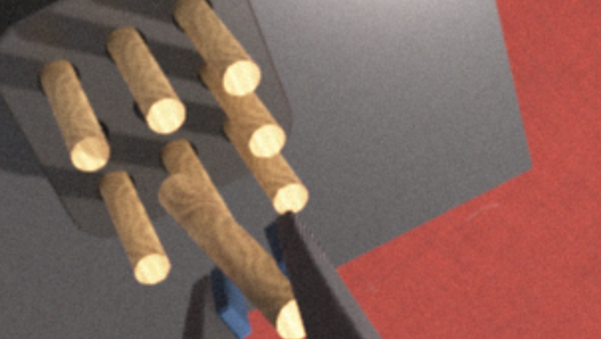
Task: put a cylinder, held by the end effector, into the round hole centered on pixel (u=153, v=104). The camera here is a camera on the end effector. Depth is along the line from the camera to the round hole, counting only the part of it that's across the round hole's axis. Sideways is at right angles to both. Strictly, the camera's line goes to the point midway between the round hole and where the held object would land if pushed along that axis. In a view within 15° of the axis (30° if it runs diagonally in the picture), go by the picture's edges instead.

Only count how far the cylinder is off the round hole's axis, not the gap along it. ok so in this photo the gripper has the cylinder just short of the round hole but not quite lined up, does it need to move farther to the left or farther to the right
farther to the right
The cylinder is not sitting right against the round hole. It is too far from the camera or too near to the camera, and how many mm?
Too near to the camera, by 9 mm.
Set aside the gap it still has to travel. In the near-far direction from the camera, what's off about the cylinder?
It's too near the camera.
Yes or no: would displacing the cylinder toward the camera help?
No
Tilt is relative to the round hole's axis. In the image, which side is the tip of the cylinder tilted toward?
Left
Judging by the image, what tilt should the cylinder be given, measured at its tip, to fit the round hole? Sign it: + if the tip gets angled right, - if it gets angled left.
9.3°
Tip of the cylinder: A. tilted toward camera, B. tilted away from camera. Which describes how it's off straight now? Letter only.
B
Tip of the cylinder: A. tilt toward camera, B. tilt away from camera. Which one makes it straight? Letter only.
A
